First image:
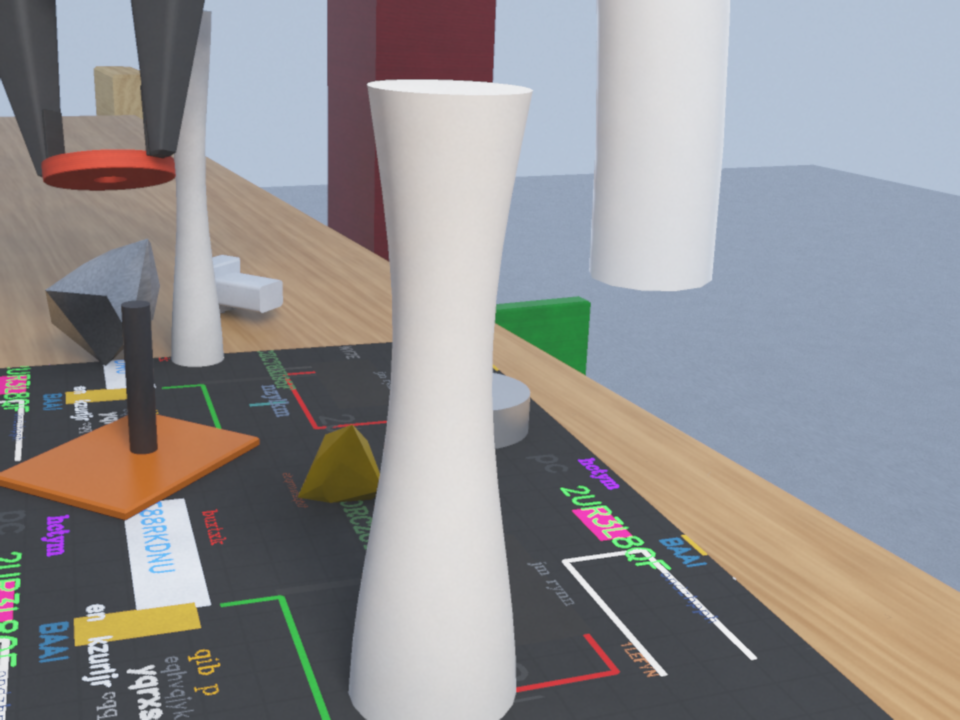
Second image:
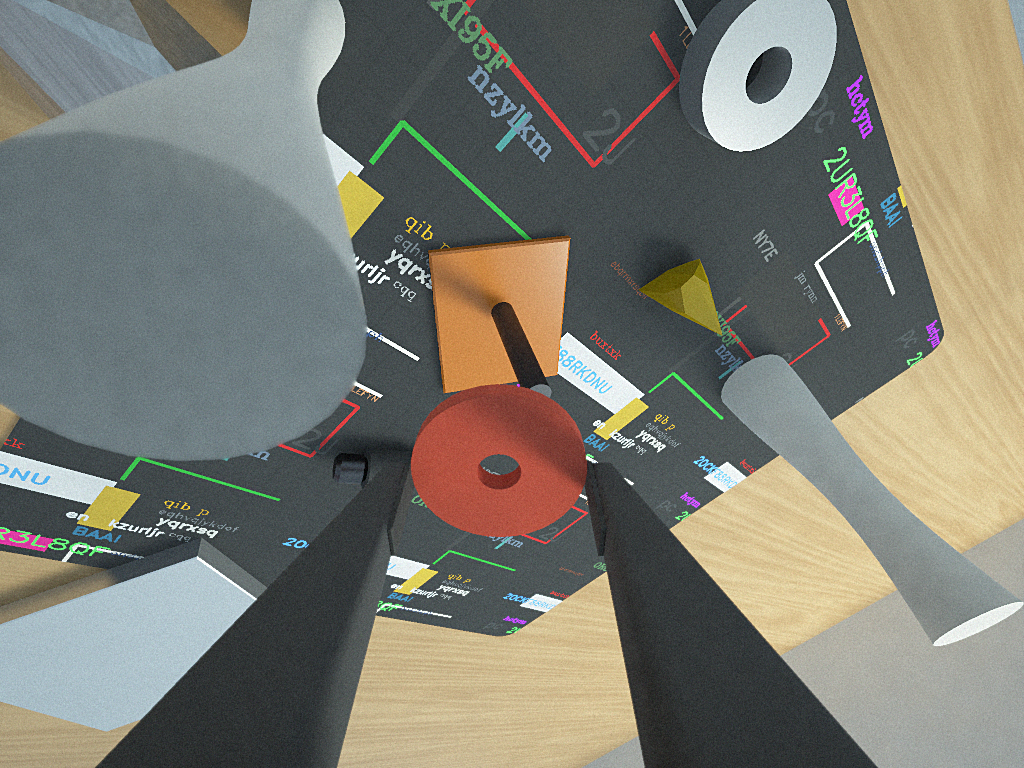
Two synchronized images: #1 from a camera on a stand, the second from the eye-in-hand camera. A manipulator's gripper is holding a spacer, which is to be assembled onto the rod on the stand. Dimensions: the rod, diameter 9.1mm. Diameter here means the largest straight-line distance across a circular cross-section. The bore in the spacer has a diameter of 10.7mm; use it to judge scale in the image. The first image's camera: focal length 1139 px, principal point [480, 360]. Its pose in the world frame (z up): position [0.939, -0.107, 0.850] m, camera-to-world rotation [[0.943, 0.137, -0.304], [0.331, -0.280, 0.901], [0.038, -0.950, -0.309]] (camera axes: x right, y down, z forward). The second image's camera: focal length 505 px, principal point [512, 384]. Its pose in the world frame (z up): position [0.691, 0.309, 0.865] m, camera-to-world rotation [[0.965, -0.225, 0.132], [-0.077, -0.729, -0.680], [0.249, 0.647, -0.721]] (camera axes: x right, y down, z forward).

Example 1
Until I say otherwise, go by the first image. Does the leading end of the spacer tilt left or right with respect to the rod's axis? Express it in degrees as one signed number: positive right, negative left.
2
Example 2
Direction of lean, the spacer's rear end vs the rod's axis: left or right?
Left
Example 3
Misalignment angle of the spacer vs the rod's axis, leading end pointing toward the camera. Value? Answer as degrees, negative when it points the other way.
20
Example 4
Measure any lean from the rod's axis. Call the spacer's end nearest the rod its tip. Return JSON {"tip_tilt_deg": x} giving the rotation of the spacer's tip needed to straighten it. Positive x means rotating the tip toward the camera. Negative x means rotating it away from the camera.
{"tip_tilt_deg": -20}
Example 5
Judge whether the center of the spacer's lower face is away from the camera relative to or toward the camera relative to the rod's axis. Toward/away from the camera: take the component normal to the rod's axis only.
Away
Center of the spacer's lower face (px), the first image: [110, 179]
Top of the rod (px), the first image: [135, 304]
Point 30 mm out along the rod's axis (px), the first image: [130, 211]
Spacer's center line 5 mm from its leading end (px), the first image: [109, 164]
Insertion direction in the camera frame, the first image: [-0.04, 0.95, 0.31]
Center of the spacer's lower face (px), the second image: [499, 457]
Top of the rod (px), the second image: [538, 394]
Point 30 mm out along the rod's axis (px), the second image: [568, 464]
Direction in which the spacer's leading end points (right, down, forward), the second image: [0.00, -0.47, 0.88]
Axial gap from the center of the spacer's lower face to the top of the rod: 35.9 mm
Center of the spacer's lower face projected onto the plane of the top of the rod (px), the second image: [472, 368]
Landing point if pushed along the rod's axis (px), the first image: [117, 284]
